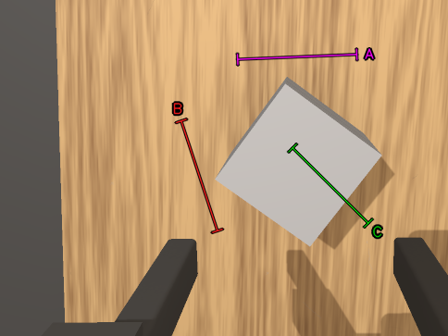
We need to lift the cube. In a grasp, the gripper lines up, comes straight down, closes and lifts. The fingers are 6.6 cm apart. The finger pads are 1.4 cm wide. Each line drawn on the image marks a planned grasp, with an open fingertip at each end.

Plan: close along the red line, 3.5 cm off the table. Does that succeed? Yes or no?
No
